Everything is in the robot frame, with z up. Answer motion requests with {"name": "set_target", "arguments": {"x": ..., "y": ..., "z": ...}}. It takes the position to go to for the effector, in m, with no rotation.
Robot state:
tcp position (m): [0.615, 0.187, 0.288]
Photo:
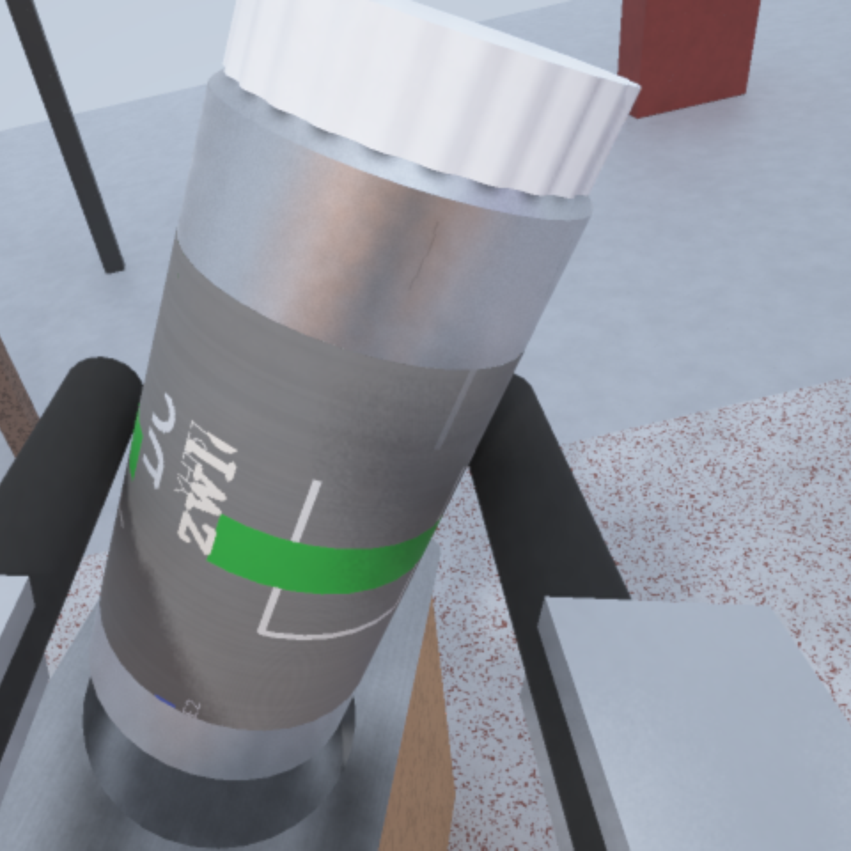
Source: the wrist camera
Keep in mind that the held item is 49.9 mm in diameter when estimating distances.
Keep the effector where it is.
{"name": "set_target", "arguments": {"x": 0.615, "y": 0.187, "z": 0.288}}
